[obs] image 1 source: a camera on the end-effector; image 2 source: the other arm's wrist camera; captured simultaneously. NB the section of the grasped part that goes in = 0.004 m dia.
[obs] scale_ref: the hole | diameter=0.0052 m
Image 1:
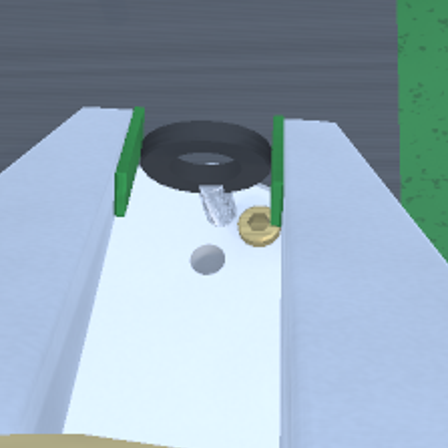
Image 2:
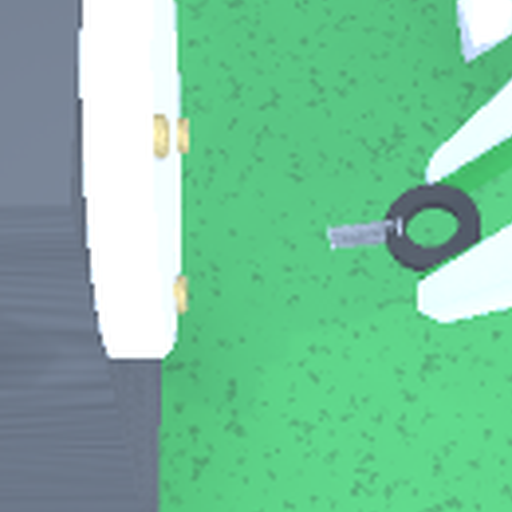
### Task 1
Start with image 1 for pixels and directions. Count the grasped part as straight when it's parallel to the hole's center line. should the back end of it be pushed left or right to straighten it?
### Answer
right
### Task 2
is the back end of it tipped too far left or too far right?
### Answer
left
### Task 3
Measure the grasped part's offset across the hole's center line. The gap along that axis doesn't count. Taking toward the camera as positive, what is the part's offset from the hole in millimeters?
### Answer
9.8 mm
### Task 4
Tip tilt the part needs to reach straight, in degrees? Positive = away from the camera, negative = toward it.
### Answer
-9°
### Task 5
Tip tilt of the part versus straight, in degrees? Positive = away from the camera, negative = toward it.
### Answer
+9°
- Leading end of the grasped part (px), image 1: (221, 213)
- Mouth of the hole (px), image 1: (207, 259)
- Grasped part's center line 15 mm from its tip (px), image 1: (207, 163)
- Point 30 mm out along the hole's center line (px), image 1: (182, 139)
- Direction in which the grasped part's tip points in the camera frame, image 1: [0.14, 0.45, 0.88]
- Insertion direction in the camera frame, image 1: [0.12, 0.59, 0.80]
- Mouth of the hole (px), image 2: (174, 241)
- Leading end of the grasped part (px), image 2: (330, 238)
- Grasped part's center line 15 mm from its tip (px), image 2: (423, 228)
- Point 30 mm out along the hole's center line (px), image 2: (351, 239)
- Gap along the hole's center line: 26.1 mm
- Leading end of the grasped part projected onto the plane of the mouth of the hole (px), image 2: (170, 240)
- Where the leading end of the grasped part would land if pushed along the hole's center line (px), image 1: (240, 313)
